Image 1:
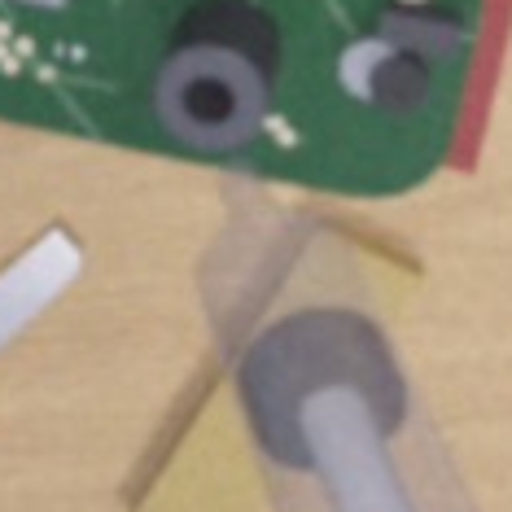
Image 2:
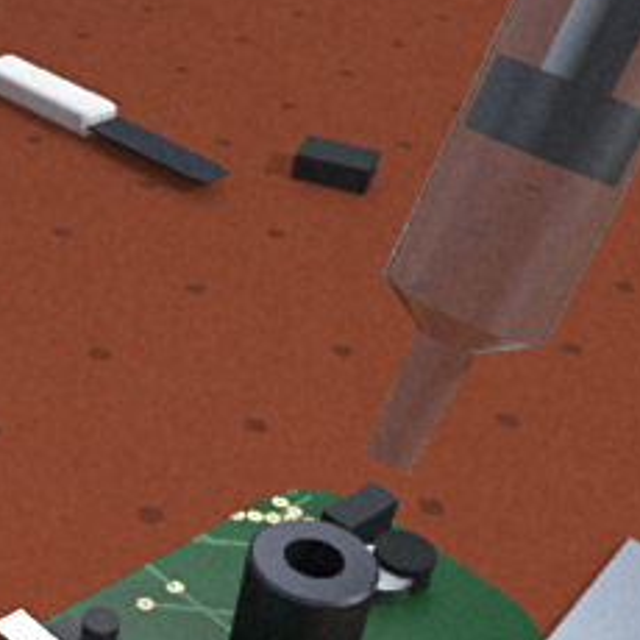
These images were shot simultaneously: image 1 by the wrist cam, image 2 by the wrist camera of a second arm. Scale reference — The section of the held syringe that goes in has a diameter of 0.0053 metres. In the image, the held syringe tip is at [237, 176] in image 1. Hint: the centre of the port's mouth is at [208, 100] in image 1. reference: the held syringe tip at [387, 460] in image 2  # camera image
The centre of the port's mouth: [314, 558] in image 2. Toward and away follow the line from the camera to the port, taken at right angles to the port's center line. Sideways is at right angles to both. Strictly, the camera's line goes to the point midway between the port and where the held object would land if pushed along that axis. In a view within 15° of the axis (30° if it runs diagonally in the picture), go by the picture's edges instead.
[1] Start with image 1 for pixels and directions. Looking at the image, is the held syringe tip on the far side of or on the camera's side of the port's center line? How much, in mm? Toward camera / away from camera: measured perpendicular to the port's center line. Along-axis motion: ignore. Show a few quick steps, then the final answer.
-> Image 1: tip at [237, 176], port at [208, 100]
Image 2: tip at [387, 460], port at [314, 558]
Let g be the gap along the axis, d the offset away from image 1's camera, and s the offset to the right in image 1
s ≈ 5.0 mm
In image 1 it looks 5.9 mm out along the axis: 0.51 g + 0.86 d - 0.03 s = 5.9
In image 2 it looks 9.9 mm out along the axis: 0.78 g - 0.39 d + 0.49 s = 9.9
Solving: g = 10.1 mm, d = 1.1 mm
Answer: Far side, 1.1 mm

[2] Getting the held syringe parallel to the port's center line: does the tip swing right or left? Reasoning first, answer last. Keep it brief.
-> Tip at [237, 176]
30 mm back along its center line: [318, 380]
If it were straight, that would be at [182, 368]
The difference has a component of 134.6 px right
At about 12.33 px/mm, that's 134.6 / 12.33 = 10.9 mm
Its back end leans asin(10.9 / 30) = 21° that way, so its tip points left
Answer: Right

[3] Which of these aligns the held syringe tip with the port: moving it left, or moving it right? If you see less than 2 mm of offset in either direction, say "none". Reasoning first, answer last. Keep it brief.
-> Tip at [237, 176], port at [208, 100]
Gap along the axis ≈ 10.1 mm
Pushed straight in, it lands at [252, 125]
Its miss has a component of 49.6 px right
Scale that way ≈ 9.86 px/mm
Offset = 49.6 / 9.86 = 5.0 mm
Answer: Left
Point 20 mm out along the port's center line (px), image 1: [171, 206]
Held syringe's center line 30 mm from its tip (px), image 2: [549, 134]
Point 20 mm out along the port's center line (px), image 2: [361, 373]
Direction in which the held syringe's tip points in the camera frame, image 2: [-0.35, 0.87, 0.34]
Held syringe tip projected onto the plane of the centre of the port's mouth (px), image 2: [363, 547]

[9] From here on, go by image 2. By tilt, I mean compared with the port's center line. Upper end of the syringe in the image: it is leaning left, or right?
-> right

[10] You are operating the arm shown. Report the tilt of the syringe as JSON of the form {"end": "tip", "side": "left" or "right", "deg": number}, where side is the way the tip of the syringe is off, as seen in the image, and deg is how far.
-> {"end": "tip", "side": "left", "deg": 11}
